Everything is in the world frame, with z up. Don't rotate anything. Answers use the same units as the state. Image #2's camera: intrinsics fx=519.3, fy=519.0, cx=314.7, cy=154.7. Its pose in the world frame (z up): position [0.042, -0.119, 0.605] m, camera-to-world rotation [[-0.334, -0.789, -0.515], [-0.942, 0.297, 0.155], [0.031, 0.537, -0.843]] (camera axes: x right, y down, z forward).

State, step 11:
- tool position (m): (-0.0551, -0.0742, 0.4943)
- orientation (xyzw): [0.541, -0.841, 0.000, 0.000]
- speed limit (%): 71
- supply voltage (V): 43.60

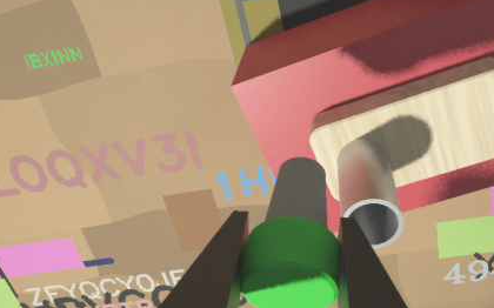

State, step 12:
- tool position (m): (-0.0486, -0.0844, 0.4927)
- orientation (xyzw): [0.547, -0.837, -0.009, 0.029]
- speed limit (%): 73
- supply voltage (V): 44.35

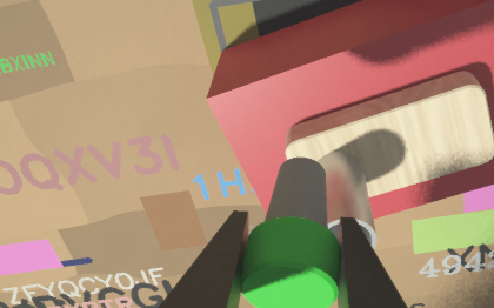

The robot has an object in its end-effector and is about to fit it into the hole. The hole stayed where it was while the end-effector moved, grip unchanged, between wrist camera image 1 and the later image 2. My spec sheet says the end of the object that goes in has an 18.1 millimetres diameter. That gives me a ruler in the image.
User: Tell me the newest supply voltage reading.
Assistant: 44.35 V

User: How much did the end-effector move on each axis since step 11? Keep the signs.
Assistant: (0.0065, -0.0102, -0.0016)

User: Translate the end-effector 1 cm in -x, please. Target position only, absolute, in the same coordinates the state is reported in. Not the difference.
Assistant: (-0.0586, -0.0844, 0.4927)
